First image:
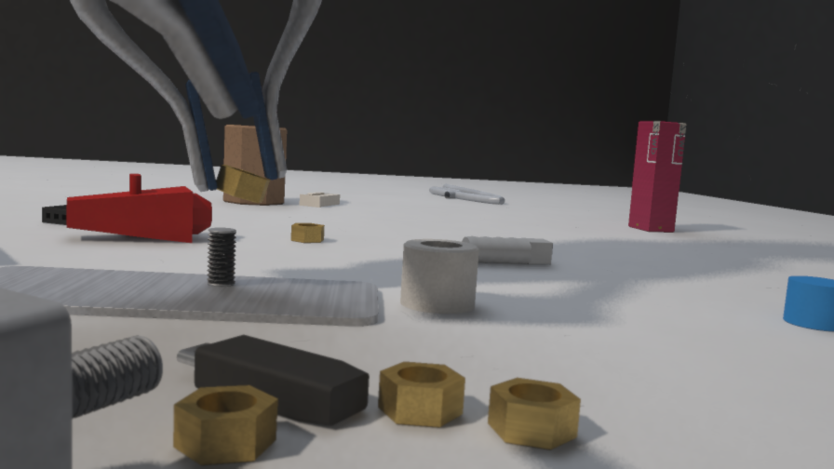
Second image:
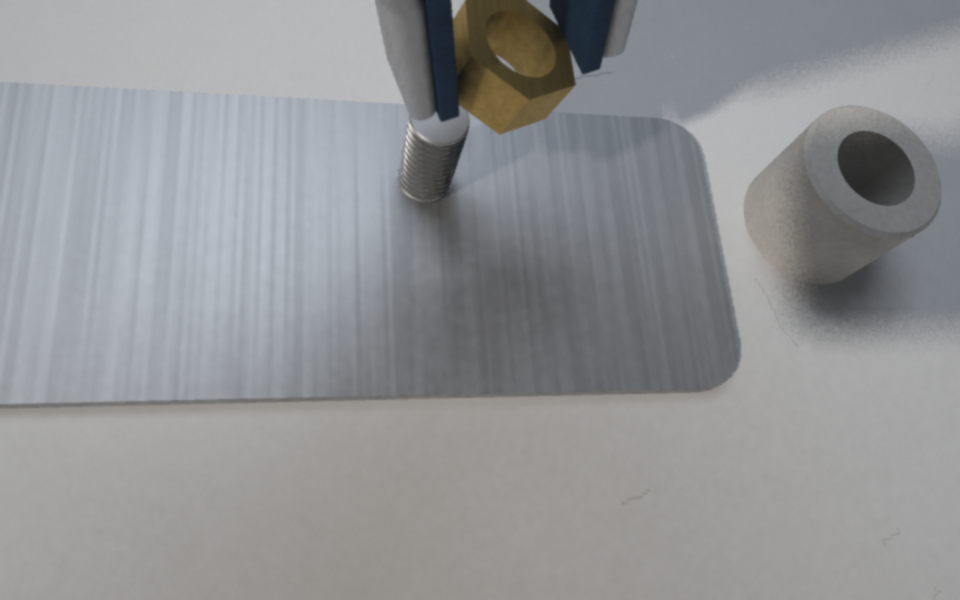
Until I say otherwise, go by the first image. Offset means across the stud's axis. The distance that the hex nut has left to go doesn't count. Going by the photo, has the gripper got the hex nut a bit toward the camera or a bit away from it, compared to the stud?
A bit toward the camera, 2.4 mm.
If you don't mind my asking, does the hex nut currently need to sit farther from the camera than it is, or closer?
farther
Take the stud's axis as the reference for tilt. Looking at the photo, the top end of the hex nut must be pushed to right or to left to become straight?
left
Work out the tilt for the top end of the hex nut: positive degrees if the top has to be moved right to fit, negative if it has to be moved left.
-16°
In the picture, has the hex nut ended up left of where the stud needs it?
No
